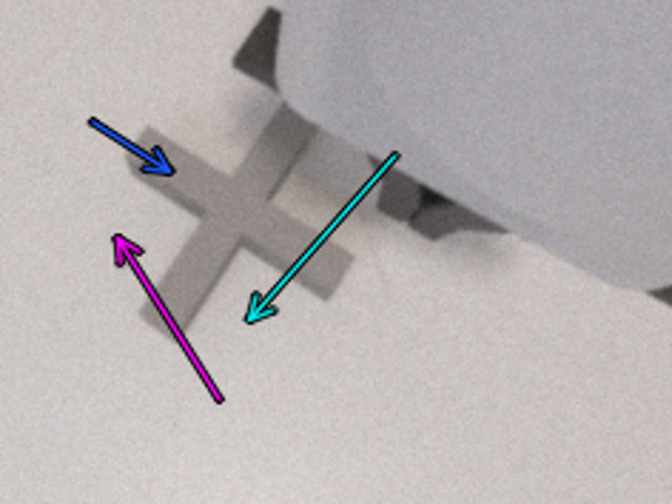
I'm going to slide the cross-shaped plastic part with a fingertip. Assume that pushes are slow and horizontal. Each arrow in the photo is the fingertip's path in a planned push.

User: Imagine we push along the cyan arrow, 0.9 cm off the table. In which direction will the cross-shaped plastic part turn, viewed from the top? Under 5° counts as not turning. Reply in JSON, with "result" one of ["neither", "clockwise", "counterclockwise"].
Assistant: {"result": "clockwise"}
